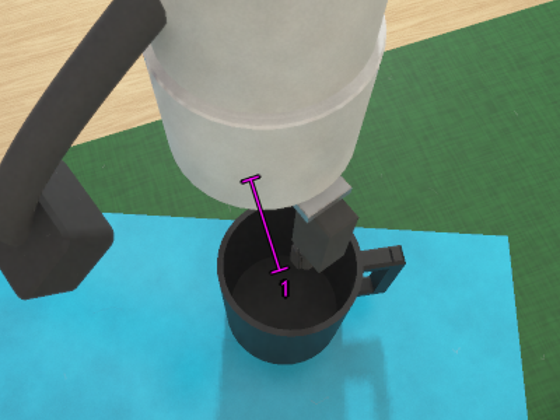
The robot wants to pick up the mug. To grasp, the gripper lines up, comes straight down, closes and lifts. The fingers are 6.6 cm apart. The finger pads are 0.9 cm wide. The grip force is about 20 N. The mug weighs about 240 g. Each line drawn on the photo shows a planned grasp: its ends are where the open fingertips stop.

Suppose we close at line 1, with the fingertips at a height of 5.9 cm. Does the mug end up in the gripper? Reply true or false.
true
